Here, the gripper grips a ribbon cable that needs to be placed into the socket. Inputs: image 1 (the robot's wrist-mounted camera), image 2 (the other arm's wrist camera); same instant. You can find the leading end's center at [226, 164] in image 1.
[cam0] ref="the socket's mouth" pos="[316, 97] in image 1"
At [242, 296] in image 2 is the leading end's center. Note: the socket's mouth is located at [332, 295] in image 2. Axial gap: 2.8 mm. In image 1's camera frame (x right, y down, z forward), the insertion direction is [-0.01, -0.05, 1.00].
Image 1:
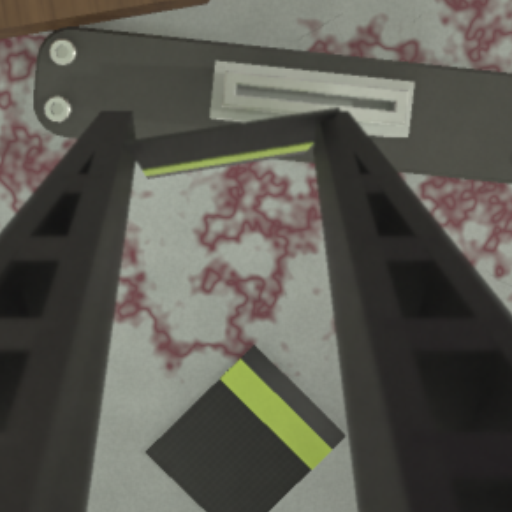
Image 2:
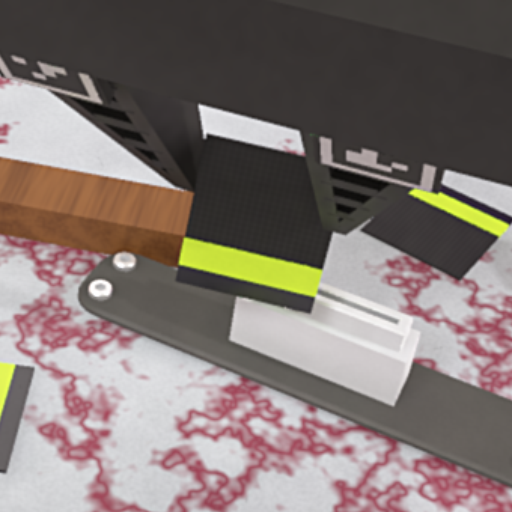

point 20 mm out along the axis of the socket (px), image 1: [335, 89]
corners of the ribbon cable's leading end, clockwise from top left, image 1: [148, 174], [301, 149], [302, 154], [149, 178]
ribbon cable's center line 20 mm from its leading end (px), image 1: [230, 143]
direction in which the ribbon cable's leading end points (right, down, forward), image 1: [-0.03, 0.14, 0.99]
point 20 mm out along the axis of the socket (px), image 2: [350, 217]
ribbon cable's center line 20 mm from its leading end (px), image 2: [264, 207]
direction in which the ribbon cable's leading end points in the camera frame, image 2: [-0.18, 0.88, 0.43]
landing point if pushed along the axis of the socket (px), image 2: [241, 307]
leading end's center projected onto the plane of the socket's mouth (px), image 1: [226, 163]
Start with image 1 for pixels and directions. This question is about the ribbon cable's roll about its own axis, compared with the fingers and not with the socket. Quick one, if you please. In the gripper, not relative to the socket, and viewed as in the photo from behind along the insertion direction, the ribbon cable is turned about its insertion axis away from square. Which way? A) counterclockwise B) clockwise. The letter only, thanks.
A
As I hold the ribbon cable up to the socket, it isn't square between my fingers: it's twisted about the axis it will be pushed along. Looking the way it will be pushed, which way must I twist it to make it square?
Clockwise
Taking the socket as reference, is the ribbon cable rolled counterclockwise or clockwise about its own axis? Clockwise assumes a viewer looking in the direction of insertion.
counterclockwise
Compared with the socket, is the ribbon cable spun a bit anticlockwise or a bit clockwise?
anticlockwise
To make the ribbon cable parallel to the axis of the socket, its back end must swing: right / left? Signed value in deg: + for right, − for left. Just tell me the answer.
-1
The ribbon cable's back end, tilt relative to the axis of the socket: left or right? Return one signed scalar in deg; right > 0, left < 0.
+1
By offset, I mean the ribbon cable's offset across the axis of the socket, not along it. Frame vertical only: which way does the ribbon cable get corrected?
Toward the top
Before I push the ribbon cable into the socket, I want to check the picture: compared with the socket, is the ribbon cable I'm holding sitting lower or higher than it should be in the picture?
lower
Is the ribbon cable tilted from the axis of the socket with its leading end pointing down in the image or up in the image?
down
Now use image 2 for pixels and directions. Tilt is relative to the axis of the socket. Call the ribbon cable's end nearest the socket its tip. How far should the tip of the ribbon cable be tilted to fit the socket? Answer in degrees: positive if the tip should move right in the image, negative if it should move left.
+3°
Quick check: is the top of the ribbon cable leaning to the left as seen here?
No.
